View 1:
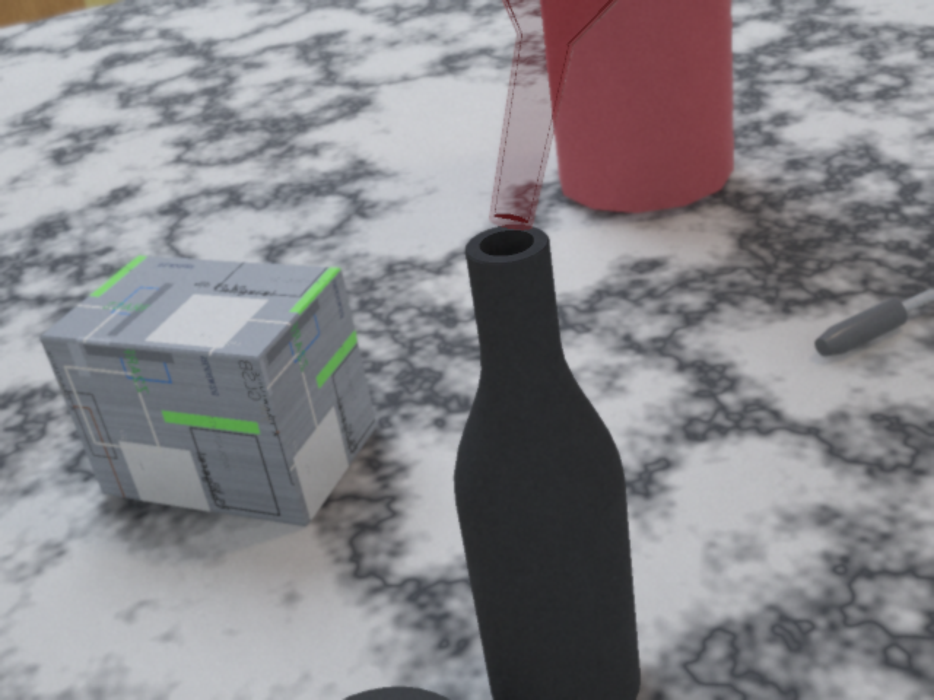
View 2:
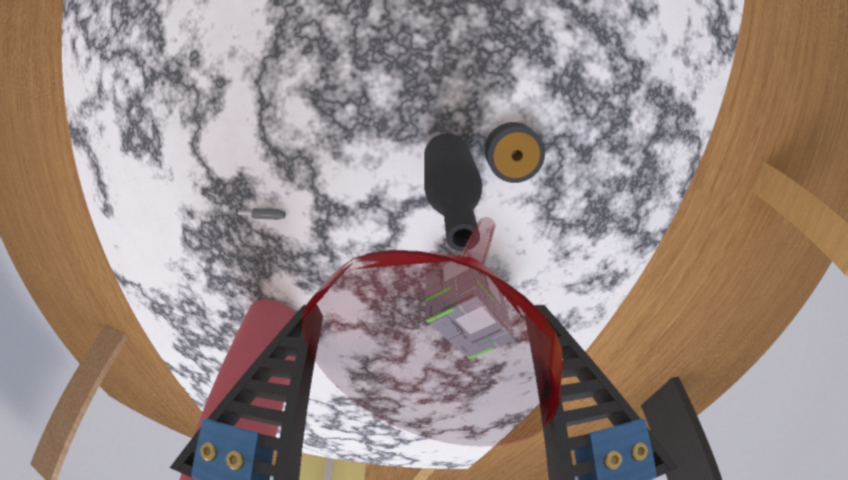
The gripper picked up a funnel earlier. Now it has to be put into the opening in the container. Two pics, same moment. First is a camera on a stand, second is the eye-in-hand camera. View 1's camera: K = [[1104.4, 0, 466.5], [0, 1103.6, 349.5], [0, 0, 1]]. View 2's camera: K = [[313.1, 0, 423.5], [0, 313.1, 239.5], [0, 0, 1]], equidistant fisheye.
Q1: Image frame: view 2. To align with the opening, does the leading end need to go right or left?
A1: Left
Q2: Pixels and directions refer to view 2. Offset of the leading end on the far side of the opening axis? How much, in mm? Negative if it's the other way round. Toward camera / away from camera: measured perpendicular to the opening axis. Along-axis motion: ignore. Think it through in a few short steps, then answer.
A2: View 2: leading end at (486, 225), opening at (463, 237)
View 1: leading end at (510, 223), opening at (506, 242)
Let g be the gap along the axis, d the offset away from view 2's camera, and s the offset to the right in view 2
s ≈ 11.5 mm
In view 2 it looks -3.5 mm out along the axis: 0.56 g + 0.82 d - 0.06 s = -3.5
In view 1 it looks 3.3 mm out along the axis: 0.89 g + 0.3 d - 0.34 s = 3.3
Solving: g = 12.0 mm, d = -11.6 mm
=> -11.6
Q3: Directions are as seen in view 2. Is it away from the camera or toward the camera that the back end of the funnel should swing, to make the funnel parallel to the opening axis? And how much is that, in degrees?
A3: 7 degrees away
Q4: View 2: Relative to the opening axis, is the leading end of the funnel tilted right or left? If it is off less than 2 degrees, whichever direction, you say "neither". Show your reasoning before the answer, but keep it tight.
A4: Leading end at (486, 225)
50 mm back along its center line: (453, 306)
If it were straight, that would be at (513, 314)
The difference has a component of 56.5 px left
At about 3.43 px/mm, that's 56.5 / 3.43 = 16.5 mm
Its back end leans asin(16.5 / 50) = 19° that way, so its leading end points right
=> Right
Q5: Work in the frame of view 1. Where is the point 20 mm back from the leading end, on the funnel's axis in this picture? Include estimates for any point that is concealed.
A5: (532, 106)
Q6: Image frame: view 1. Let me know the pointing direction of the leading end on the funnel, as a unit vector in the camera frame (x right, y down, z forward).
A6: [-0.17, 0.92, 0.37]
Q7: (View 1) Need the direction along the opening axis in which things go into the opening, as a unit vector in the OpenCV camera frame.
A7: [0.14, 0.84, 0.53]
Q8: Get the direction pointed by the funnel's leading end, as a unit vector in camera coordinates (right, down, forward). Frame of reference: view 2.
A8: [0.35, -0.51, 0.78]
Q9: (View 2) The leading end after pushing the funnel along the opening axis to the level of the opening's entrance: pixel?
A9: (482, 211)
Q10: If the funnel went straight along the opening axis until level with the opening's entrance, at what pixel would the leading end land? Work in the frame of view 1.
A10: (518, 283)
